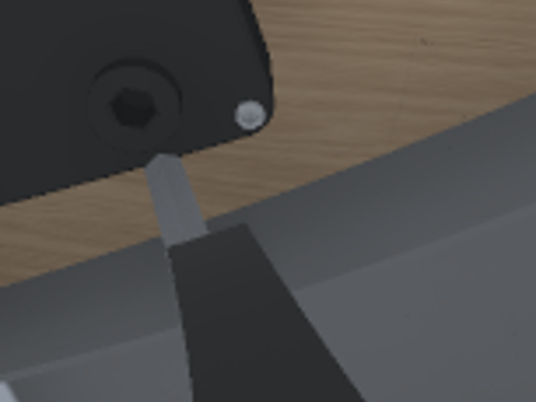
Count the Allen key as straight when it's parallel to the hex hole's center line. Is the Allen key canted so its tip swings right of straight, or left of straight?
Left
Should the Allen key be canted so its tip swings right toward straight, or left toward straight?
Right
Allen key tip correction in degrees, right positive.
10.6
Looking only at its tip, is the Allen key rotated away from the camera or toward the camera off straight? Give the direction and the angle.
Away from the camera, 9.7°
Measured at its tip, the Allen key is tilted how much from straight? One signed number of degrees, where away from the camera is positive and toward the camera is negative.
+9.7°
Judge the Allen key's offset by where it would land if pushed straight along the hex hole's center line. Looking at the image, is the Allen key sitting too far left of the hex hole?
No
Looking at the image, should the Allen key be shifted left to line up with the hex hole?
Yes
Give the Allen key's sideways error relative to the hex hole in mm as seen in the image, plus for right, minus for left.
+8.5 mm
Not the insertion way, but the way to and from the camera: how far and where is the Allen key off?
8.3 mm too far from the camera
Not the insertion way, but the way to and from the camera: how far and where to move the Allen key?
8.3 mm closer to the camera
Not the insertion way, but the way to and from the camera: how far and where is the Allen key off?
8.3 mm too far from the camera
